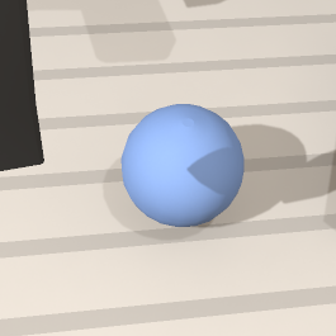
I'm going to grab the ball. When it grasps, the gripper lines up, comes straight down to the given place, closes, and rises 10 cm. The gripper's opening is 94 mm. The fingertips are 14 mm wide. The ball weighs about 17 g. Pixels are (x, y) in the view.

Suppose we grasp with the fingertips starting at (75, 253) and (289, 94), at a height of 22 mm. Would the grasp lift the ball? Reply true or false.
true
